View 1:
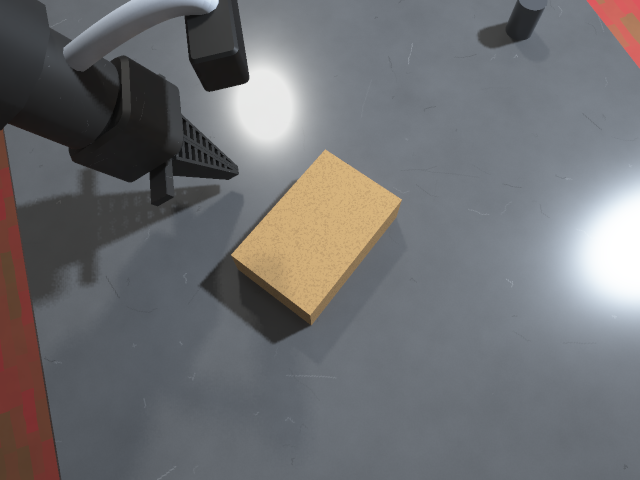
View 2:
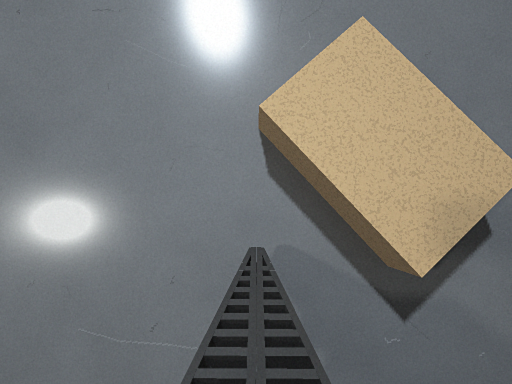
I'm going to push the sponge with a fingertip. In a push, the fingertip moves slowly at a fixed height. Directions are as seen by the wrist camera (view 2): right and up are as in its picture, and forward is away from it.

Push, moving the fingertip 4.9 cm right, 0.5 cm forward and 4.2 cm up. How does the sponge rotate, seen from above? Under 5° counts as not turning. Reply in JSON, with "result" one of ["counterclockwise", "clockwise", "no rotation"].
{"result": "no rotation"}

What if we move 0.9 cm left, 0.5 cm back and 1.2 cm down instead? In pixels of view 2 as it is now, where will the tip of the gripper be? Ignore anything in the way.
(236, 283)

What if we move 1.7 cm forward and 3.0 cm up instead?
(256, 195)

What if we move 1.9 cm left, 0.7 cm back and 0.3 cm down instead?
(216, 265)
